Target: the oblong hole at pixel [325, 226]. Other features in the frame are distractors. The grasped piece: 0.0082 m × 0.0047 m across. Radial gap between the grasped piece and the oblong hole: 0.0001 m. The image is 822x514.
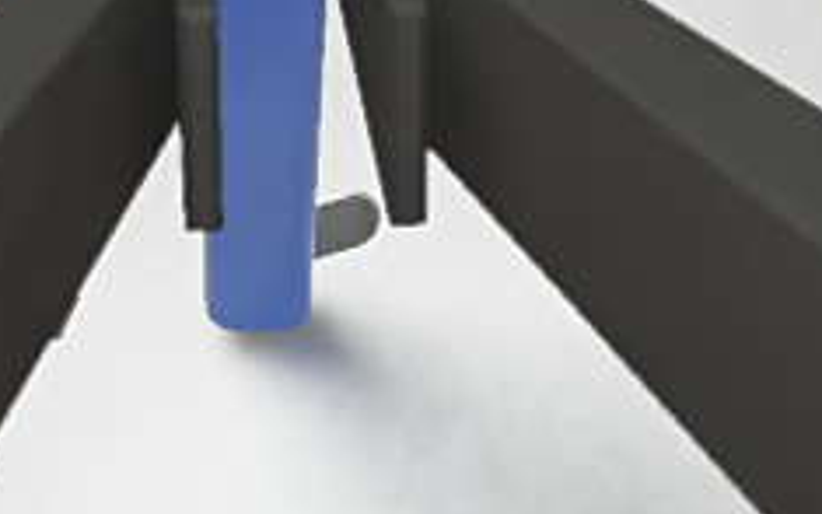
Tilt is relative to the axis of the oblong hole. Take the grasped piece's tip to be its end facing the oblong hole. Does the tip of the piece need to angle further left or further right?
Further right
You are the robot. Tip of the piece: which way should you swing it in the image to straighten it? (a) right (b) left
a
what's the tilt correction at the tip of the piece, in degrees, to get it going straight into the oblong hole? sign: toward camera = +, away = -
+9.5°
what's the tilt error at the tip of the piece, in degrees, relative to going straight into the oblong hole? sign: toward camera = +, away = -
-9.5°
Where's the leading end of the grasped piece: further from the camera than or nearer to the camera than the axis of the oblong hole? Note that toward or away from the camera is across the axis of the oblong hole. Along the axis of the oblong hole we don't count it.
nearer
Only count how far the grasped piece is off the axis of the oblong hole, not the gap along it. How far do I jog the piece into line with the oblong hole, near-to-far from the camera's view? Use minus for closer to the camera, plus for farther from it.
+5 mm
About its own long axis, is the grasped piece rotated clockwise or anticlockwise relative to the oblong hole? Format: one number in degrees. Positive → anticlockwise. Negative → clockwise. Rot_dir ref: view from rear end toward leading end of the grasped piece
-4.8
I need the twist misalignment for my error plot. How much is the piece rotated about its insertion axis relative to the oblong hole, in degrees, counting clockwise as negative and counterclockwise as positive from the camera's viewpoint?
-4.8°
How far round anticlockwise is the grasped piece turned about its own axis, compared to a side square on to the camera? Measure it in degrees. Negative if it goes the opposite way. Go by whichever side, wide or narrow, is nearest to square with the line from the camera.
4.7
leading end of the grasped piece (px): [257, 302]
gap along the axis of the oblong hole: 1 mm
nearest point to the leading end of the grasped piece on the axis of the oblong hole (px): [321, 215]
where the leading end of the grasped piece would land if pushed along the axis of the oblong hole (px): [262, 313]
